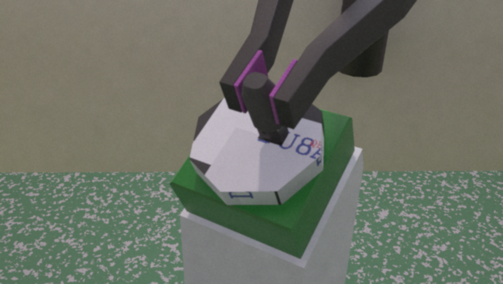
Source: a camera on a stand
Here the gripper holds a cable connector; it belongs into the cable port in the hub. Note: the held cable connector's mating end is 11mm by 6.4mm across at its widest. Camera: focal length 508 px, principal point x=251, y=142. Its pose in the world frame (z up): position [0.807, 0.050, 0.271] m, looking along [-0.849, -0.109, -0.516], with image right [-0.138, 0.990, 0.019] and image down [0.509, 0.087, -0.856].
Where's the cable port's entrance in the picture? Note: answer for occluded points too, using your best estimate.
x=273, y=135

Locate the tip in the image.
x=274, y=134

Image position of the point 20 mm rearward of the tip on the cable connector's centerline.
x=263, y=103

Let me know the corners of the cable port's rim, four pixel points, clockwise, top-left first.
x=264, y=125, x=289, y=133, x=281, y=146, x=257, y=138

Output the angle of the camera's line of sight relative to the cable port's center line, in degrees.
38.2

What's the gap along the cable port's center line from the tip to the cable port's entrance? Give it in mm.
1.6 mm

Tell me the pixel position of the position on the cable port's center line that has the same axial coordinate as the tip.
x=272, y=133

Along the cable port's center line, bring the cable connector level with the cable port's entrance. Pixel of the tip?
x=274, y=136

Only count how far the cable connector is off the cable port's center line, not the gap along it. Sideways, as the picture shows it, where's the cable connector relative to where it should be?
Too far right

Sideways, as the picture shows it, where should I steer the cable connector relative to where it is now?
Further left

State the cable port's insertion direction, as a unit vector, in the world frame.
[-0.40, 0.17, -0.90]

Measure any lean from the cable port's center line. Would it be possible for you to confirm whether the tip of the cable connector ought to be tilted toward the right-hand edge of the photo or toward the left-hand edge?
It ought to be tilted toward the left-hand edge.

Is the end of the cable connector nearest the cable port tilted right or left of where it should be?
right

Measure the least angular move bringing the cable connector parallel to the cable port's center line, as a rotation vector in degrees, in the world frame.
[-2, 0, 1]

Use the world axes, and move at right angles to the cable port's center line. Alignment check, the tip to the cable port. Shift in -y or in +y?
-y

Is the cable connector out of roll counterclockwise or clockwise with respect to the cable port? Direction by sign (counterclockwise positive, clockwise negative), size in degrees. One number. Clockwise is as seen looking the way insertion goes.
-0.6
